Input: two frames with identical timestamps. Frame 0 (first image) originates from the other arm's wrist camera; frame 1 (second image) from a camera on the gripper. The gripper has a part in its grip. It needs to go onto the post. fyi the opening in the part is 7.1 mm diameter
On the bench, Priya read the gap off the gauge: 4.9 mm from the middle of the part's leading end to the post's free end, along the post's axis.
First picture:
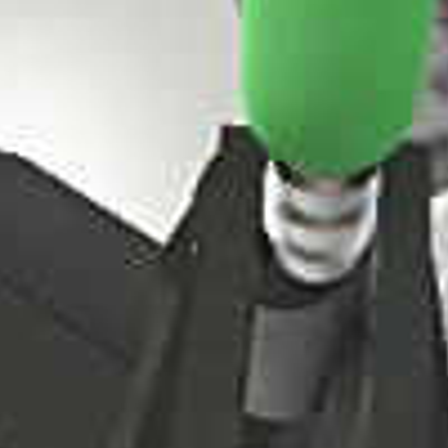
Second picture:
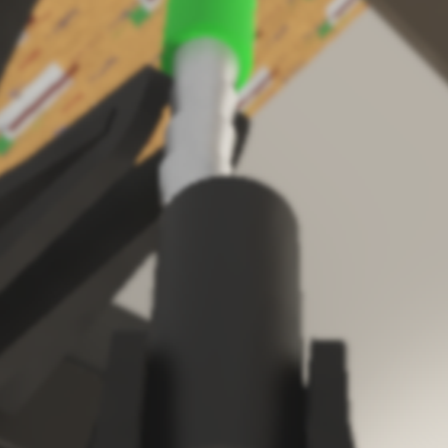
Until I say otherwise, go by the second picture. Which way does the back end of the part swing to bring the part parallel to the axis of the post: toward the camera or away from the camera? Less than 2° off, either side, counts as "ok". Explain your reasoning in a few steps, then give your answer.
If it were straight, the part would be seen about 36° from end-on
It's seen about 33° from end-on
Its back end leans 36 - 33 = 3° toward the camera, so its leading end points away from the camera
Answer: Away

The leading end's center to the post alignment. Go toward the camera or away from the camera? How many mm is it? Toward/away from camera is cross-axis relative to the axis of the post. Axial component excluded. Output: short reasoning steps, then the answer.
The second picture: leading end at (228, 233), post at (192, 214)
The first picture: leading end at (287, 214), post at (317, 240)
Let g be the gap along the axis, d the offset away from the second picture's camera, and s the offset to the right in the second picture
s ≈ 3.2 mm
In the second picture it looks 1.3 mm out along the axis: 0.58 g + 0.82 d - 0.01 s = 1.3
In the first picture it looks -2.0 mm across the axis (right is positive): -0.45 d - 0.89 s = -2.0
Solving: g = 5.0 mm, d = -1.9 mm
Answer: 1.9 mm away

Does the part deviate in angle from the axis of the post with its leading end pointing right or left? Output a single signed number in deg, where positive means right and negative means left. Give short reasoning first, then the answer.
Leading end at (228, 233)
20 mm back along its center line: (225, 377)
If it were straight, that would be at (219, 385)
The difference has a component of 5.4 px right
At about 13.05 px/mm, that's 5.4 / 13.05 = 0.4 mm
Its back end leans asin(0.4 / 20) = 1° that way, so its leading end points left
Answer: -1

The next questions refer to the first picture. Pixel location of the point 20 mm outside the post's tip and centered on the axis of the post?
(310, 329)

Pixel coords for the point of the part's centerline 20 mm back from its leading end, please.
(283, 289)

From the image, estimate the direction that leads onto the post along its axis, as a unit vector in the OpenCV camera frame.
[0.01, -0.42, -0.91]

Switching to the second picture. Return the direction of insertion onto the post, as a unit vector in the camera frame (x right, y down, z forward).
[0.04, -0.55, 0.83]

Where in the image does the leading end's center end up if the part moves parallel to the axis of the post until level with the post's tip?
(230, 200)

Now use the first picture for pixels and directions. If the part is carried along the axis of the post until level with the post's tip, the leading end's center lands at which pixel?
(288, 189)

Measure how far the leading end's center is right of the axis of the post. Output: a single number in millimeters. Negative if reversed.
-2.0
